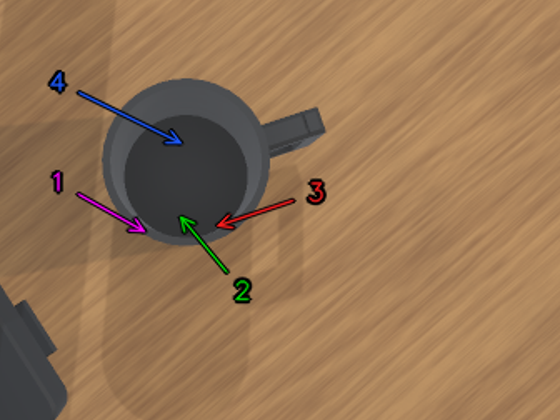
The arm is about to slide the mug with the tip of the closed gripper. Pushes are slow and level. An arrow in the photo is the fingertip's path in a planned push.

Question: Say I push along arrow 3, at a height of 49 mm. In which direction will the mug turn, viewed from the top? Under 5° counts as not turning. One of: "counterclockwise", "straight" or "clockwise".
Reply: clockwise
